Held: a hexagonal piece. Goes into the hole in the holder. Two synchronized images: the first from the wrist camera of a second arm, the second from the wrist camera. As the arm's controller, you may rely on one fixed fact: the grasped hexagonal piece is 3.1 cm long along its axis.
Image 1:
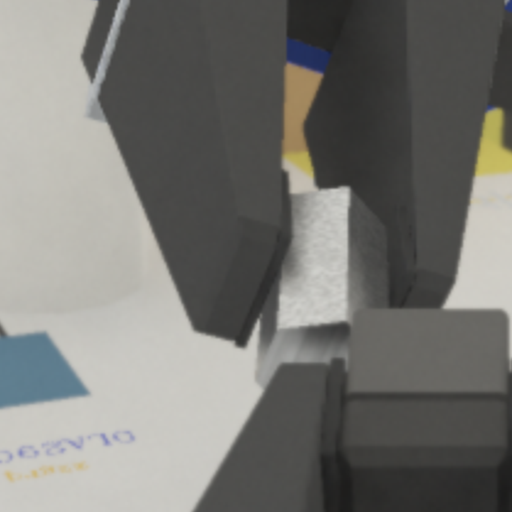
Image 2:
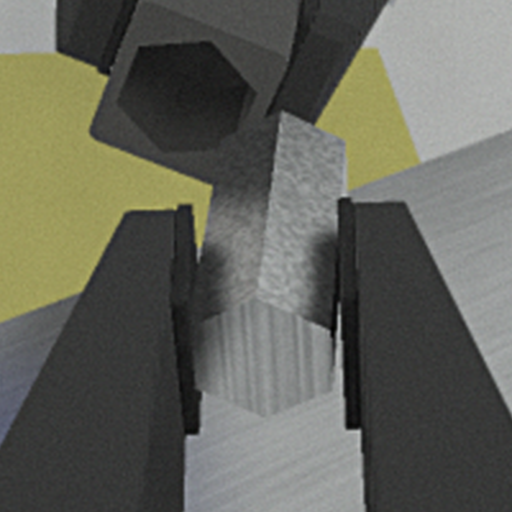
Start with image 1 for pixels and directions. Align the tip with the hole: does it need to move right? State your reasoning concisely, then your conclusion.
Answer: Tip at [321, 373], hole at [431, 378]
Gap along the axis ≈ 3.2 mm
Pushed straight in, it lands at [319, 390]
Its miss has a component of 110.8 px left
Scale that way ≈ 8.72 px/mm
Offset = 110.8 / 8.72 = 12.7 mm
Final answer: yes

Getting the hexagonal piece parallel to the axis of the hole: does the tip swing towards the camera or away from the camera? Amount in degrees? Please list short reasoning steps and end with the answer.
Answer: Tip at [321, 373]
30 mm back along its center line: [326, 239]
If it were straight, that would be at [339, 232]
The difference has a component of 8.1 px away from the camera
At about 6.4 px/mm, that's 8.1 / 6.4 = 1.3 mm
Its rear end leans asin(1.3 / 30) = 2° that way, so its tip points towards the camera
Final answer: 2 degrees away

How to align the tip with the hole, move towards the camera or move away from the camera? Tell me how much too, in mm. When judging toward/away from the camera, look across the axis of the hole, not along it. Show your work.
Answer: Image 1: tip at [321, 373], hole at [431, 378]
Image 2: tip at [284, 169], hole at [186, 98]
Let g be the gap along the axis, d the offset away from image 1's camera, and s the offset to the right in image 1
s ≈ -12.7 mm
In image 1 it looks 0.0 mm out along the axis: 0.62 g - 0.79 d - 0.04 s = 0.0
In image 2 it looks 4.3 mm out along the axis: 0.54 g + 0.84 d + 0.01 s = 4.3
Solving: g = 3.2 mm, d = 3.2 mm
Final answer: 3.2 mm towards

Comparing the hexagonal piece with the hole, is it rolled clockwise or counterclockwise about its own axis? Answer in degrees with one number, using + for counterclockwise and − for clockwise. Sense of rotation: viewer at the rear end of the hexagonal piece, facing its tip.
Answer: 24

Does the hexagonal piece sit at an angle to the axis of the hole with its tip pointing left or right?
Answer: right
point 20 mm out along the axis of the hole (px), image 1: [435, 278]
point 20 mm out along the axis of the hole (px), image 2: [155, 200]
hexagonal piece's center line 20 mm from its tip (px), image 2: [270, 286]
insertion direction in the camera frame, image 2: [0.11, -0.57, 0.81]
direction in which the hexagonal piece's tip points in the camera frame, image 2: [0.08, -0.62, 0.78]
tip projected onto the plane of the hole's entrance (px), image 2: [287, 153]
